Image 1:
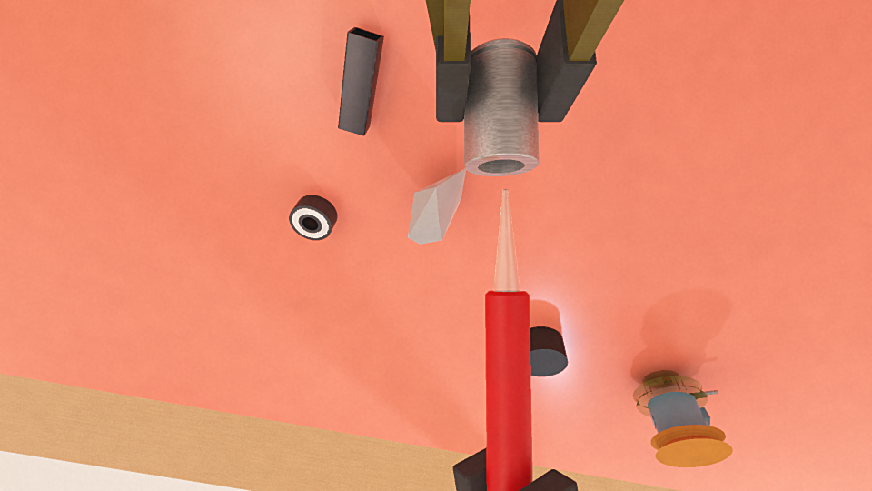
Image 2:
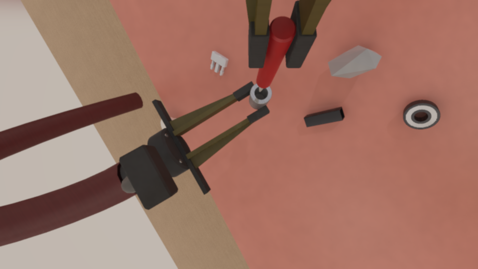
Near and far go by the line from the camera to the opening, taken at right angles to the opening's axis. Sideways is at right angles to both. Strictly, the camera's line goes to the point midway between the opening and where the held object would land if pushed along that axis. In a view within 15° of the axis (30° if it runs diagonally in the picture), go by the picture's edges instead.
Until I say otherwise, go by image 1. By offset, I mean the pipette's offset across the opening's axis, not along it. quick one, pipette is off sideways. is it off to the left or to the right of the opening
to the right

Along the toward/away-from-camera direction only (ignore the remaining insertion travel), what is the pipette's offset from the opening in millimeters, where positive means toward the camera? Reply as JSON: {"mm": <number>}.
{"mm": 2}
